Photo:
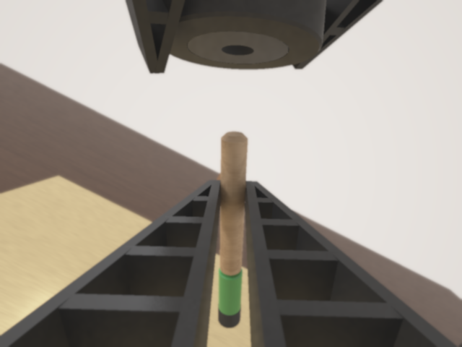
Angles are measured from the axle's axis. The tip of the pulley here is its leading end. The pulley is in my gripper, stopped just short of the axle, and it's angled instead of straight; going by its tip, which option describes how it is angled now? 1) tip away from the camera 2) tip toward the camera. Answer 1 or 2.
2
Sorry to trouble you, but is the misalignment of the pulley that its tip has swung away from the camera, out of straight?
No
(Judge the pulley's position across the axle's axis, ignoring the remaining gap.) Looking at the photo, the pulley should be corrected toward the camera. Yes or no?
Yes
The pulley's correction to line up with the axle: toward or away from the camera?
Toward
